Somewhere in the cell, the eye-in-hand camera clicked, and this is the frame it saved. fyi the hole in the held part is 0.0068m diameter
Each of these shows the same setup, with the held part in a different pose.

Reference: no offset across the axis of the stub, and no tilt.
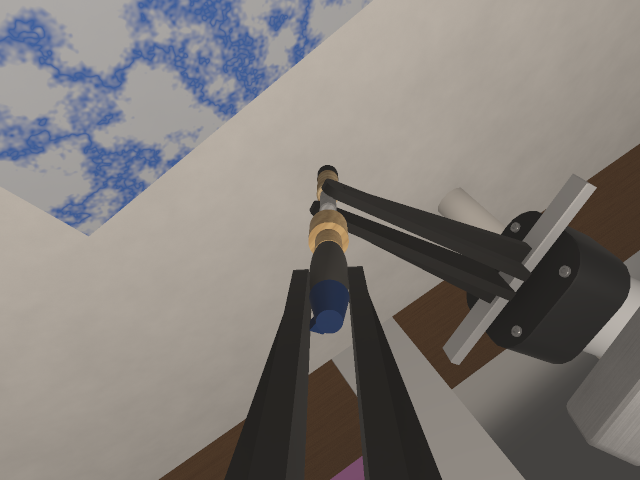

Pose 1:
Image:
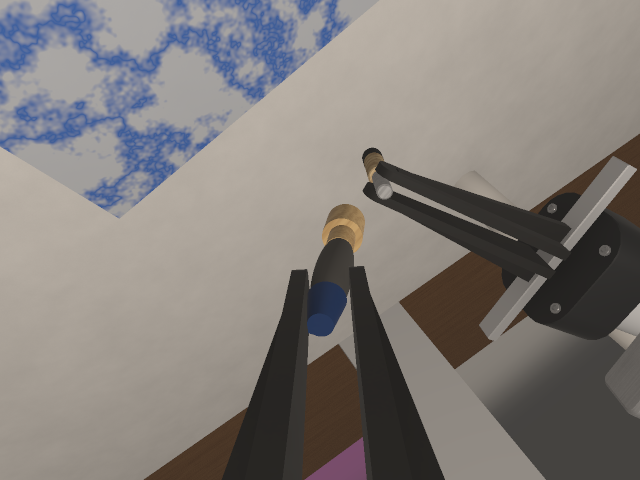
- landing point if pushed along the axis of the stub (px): (343, 196)
